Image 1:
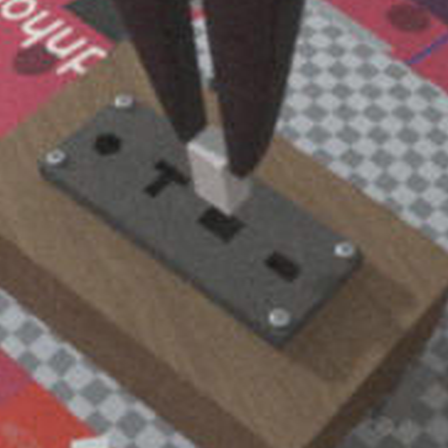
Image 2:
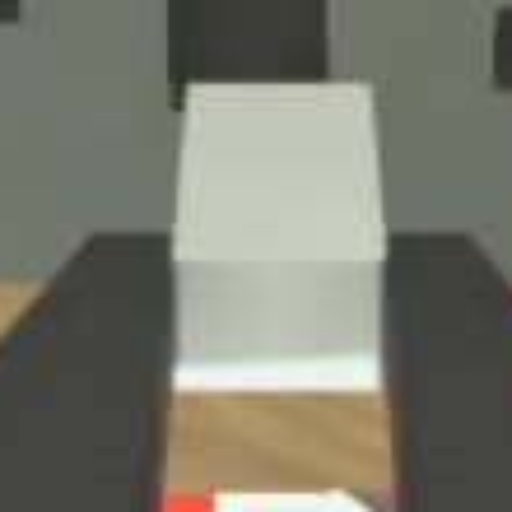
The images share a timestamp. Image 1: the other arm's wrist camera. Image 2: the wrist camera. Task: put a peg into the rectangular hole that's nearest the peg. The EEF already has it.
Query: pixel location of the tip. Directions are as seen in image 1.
[223, 194]

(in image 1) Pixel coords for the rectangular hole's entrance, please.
[221, 222]

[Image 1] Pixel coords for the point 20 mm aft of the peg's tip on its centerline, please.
[218, 162]

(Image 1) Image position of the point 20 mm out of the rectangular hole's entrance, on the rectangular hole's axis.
[221, 190]

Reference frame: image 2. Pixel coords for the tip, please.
[279, 142]

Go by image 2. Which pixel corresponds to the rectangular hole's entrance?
[249, 51]

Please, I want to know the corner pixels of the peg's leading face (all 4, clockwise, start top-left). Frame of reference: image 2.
[188, 81], [369, 81], [367, 201], [191, 201]

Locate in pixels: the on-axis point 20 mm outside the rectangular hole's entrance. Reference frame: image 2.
[253, 120]

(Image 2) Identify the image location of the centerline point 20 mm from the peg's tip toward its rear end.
[279, 257]

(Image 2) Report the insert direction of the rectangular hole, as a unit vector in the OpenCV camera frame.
[-0.03, -0.35, 0.93]

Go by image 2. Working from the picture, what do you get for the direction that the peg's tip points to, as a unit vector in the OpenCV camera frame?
[0.00, -0.46, 0.89]

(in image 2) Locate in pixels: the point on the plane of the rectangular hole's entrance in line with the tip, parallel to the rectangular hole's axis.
[273, 66]

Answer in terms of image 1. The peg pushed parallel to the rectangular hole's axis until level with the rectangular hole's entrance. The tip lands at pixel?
[222, 228]

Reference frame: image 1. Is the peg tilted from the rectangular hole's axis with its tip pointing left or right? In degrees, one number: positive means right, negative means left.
5

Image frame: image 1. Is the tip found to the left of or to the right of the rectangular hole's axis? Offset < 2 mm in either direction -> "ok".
ok

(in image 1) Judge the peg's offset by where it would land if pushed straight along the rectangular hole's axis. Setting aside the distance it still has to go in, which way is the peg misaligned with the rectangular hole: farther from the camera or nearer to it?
Nearer

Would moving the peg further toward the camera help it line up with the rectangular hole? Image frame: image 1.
No

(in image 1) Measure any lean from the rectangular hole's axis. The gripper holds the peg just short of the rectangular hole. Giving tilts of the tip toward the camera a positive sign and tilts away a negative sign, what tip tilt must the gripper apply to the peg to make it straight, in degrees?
+4°

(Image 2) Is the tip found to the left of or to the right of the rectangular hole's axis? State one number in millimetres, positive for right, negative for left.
2.1
